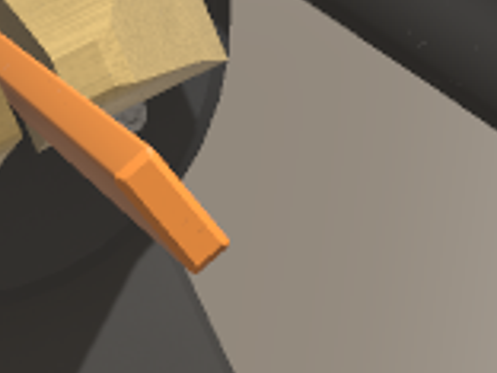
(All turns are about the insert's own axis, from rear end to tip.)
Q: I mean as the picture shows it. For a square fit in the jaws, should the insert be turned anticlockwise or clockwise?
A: clockwise
